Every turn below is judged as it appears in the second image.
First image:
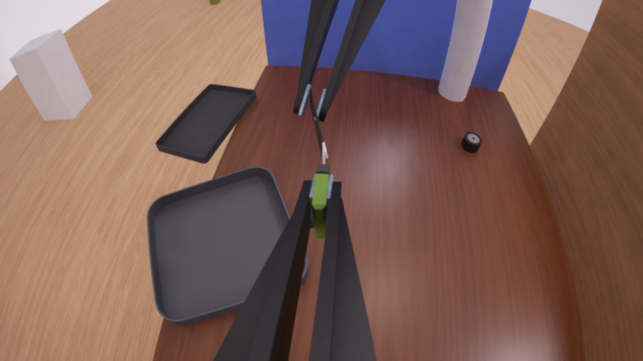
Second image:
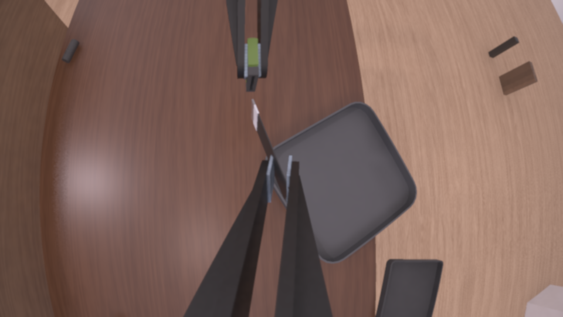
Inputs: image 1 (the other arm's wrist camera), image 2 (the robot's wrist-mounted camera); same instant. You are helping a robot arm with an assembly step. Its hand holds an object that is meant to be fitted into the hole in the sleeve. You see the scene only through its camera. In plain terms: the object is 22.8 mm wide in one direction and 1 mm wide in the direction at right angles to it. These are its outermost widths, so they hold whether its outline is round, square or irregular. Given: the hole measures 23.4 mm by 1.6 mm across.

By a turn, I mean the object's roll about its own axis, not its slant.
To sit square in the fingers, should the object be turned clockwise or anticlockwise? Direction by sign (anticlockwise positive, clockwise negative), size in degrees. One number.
10
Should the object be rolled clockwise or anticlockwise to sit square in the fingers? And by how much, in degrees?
Anticlockwise, 10°
